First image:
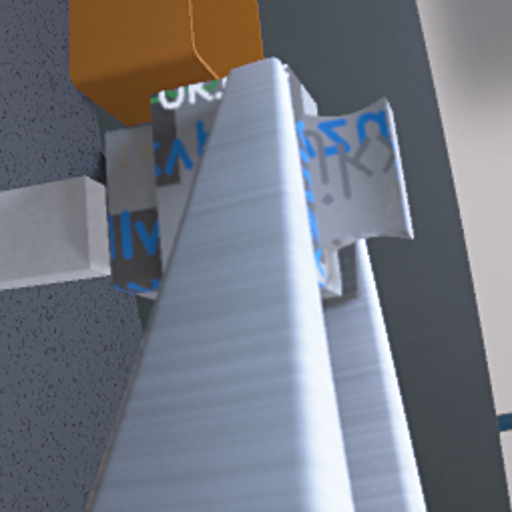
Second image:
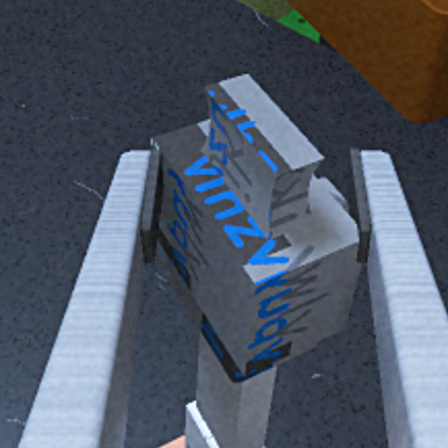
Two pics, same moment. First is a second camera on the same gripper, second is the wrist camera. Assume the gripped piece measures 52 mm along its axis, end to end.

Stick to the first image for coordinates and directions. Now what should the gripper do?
It's lined up and straight, so push it straight on.
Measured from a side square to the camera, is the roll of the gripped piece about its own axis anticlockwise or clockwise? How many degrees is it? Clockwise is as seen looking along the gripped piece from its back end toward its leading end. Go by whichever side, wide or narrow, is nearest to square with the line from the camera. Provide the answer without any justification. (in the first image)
15 degrees clockwise
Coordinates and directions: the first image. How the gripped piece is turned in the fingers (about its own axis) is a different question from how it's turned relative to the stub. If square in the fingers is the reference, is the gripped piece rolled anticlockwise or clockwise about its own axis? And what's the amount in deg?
31 degrees anticlockwise
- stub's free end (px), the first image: (97, 225)
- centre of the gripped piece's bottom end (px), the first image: (130, 218)
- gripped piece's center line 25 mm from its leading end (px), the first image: (255, 195)
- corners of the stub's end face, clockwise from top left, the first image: (85, 175), (104, 185), (110, 274), (90, 268)
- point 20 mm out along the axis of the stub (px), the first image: (193, 209)
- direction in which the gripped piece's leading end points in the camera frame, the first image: [-0.96, 0.20, 0.18]
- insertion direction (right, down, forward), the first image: [-0.96, 0.21, 0.18]
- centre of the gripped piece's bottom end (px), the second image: (240, 308)
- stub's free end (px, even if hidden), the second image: (239, 331)
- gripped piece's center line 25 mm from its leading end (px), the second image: (249, 227)
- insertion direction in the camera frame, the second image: [-0.08, 0.78, 0.63]
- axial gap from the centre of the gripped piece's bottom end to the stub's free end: 7.1 mm
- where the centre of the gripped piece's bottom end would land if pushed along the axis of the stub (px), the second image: (238, 329)
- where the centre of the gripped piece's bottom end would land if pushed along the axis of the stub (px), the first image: (97, 223)
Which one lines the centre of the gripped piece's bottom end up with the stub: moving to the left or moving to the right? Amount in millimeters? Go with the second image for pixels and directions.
0.2 mm right
